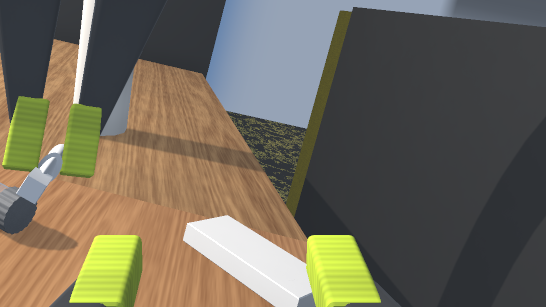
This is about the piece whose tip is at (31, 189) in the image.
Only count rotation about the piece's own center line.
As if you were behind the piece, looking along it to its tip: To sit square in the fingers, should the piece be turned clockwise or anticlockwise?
clockwise
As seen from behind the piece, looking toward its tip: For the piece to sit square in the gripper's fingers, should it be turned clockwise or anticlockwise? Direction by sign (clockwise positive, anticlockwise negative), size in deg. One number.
+22
